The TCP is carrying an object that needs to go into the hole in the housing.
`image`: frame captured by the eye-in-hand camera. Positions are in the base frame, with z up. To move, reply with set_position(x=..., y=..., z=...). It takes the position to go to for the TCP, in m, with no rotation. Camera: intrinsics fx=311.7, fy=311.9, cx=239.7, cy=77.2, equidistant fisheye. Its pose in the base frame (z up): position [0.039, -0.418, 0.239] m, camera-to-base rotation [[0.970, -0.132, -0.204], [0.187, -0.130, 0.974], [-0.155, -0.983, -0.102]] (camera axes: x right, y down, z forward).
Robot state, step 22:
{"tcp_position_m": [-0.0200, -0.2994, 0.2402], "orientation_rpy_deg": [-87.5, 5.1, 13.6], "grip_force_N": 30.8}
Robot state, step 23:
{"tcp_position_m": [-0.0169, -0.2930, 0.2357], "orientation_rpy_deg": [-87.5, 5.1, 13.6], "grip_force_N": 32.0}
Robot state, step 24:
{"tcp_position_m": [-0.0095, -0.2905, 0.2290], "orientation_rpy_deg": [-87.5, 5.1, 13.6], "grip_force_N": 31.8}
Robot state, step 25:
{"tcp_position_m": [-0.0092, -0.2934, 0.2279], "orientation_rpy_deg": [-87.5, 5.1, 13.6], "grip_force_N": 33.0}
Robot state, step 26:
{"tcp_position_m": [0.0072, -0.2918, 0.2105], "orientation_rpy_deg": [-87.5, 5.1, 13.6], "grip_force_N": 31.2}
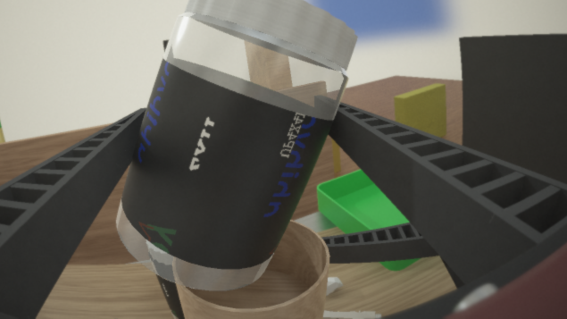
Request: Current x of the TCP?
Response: 0.0072 m
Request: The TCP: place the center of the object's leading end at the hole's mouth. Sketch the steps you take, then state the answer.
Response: Now at [0.0072, -0.2918, 0.2105]
Move by [0.0211, 0.0075, -0.0143]
x: 0.0072 + 0.0211 = 0.0283
y: -0.2918 + 0.0075 = -0.2843
z: 0.2105 - 0.0143 = 0.1962
Final answer: set_position(x=0.0283, y=-0.2843, z=0.1962)
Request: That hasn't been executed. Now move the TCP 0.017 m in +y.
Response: set_position(x=0.0072, y=-0.2748, z=0.2105)
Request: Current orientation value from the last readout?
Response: [-87.5, 5.1, 13.6]
